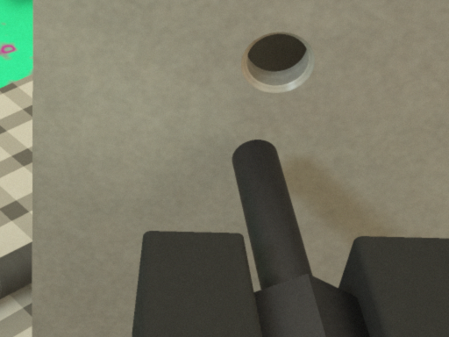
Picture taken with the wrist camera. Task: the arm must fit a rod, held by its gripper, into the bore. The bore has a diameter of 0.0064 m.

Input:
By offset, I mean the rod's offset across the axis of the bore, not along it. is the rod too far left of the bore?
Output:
yes

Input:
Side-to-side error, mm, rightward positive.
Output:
-2.9 mm

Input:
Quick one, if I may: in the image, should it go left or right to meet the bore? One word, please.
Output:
right

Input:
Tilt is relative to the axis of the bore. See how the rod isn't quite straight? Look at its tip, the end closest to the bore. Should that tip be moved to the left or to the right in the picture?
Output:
Right

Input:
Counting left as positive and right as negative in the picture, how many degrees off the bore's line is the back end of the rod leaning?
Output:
-7°

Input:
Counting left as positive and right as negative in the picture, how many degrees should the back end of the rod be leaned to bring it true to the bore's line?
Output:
7°

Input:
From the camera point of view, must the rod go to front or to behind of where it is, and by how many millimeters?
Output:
To front, 8.8 mm
